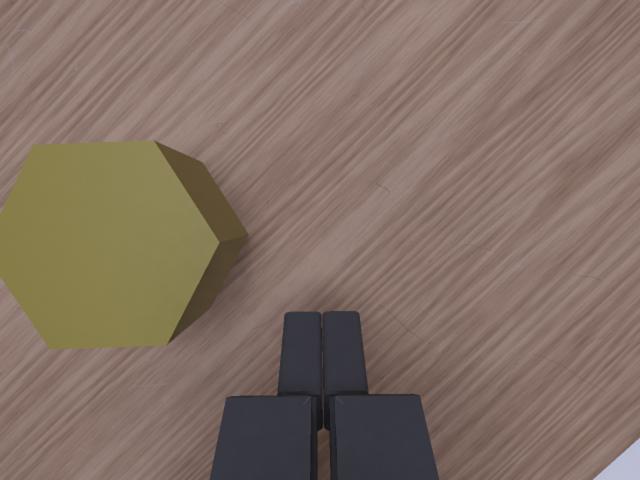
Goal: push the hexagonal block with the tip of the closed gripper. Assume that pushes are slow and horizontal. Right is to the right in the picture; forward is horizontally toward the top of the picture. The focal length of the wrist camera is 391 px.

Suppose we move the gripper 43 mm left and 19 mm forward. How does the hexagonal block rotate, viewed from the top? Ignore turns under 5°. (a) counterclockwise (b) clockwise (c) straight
c

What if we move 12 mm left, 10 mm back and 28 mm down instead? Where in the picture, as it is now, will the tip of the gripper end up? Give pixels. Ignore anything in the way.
[287, 335]

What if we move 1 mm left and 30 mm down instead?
[319, 306]

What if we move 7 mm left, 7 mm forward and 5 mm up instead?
[295, 311]
